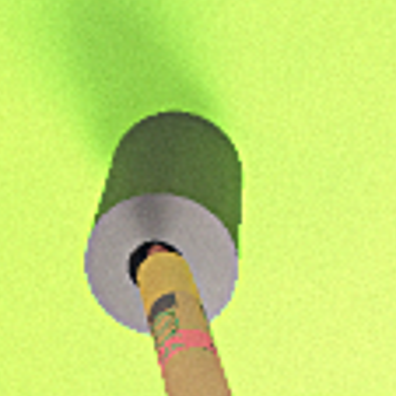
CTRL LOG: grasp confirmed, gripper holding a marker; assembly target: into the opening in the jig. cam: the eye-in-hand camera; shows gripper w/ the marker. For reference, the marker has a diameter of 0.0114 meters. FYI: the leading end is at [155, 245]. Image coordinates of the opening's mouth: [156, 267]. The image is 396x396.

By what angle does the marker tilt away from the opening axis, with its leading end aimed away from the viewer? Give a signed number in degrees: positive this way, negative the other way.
3
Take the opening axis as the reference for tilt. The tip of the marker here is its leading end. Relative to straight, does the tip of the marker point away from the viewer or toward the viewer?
away
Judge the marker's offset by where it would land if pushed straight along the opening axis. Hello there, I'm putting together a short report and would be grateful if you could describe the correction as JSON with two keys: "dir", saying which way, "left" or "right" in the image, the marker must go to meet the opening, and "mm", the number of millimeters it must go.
{"dir": "right", "mm": 1.3}
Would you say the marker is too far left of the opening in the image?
Yes
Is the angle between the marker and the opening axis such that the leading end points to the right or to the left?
left
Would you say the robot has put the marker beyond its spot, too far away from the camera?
No
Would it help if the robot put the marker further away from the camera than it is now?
Yes
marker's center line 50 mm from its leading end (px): [185, 347]
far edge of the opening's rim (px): [152, 293]
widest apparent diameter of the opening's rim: 59 px
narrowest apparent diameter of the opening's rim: 53 px
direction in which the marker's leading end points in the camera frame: [-0.19, -0.54, 0.82]
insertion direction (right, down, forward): [0.00, -0.56, 0.83]
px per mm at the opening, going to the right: 4.5
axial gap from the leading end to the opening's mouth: 0.3 mm
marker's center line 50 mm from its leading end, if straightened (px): [135, 351]
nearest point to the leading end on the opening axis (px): [156, 268]
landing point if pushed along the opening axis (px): [155, 244]
